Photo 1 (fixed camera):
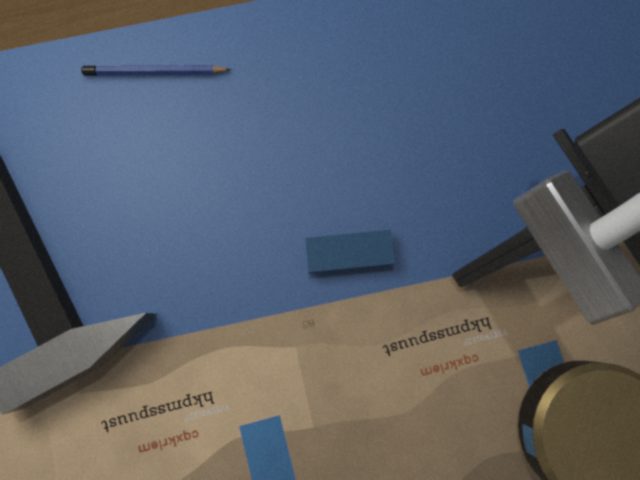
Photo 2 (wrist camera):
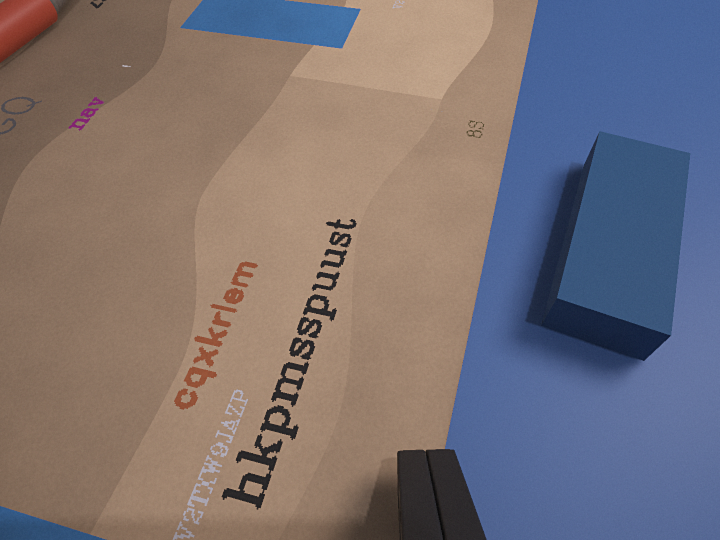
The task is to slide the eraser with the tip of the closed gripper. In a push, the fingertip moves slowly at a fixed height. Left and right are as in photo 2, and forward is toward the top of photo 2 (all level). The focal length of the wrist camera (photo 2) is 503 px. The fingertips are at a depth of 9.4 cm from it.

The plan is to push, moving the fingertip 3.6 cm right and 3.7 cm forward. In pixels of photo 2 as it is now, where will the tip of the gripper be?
(571, 291)

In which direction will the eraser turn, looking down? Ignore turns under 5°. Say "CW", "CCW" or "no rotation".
no rotation

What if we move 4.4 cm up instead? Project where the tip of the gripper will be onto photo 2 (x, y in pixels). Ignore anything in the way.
(456, 369)

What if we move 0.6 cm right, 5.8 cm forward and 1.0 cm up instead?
(437, 198)

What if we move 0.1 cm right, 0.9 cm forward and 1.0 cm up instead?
(429, 395)

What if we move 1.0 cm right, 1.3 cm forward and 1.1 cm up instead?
(476, 372)
